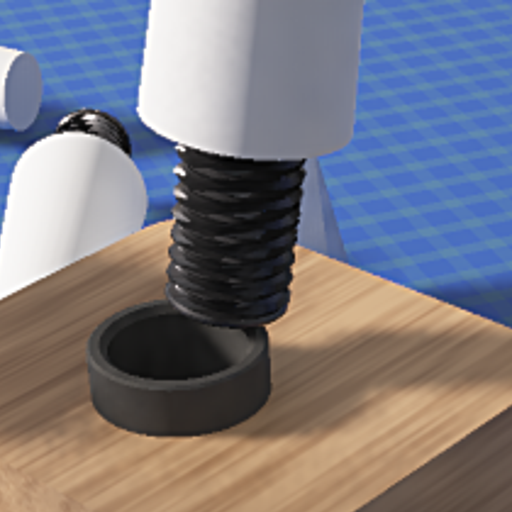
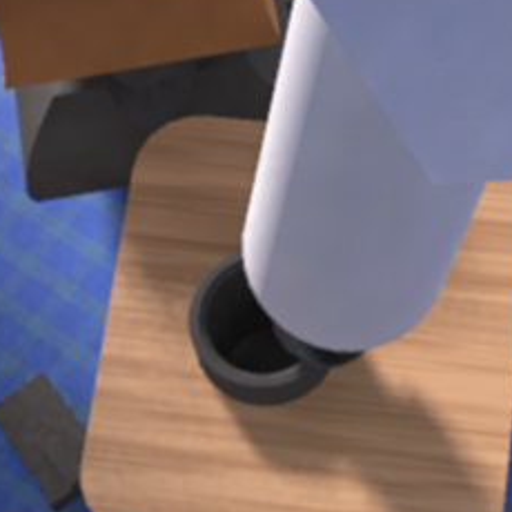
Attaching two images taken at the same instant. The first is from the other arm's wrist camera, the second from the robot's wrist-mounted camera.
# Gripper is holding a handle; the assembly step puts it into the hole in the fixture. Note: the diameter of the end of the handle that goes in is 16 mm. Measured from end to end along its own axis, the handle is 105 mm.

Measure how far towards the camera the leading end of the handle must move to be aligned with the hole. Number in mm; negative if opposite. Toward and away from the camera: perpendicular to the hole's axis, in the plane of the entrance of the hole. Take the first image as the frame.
6.5
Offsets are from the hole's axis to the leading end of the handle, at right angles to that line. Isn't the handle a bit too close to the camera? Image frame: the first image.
No
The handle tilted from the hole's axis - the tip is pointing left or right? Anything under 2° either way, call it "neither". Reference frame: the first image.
Left
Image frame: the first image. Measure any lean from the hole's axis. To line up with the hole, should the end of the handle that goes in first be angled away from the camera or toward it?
away
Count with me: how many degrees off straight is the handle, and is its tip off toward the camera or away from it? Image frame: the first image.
3 degrees, toward the camera.
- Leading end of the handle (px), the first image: [226, 302]
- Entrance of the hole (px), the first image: [177, 340]
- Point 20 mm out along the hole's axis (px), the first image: [165, 187]
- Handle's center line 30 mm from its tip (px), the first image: [252, 64]
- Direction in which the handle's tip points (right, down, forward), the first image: [-0.13, 0.80, 0.59]
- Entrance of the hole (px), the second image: [263, 316]
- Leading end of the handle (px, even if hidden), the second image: [325, 317]
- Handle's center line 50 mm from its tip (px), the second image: [382, 137]
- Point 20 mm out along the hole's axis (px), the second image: [251, 247]
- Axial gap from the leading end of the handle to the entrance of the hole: 1.2 mm
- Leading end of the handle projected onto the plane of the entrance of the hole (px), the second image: [325, 321]
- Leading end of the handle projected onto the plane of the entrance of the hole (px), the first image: [227, 311]
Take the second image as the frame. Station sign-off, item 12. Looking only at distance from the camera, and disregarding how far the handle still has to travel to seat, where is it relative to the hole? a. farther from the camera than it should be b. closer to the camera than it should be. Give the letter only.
b
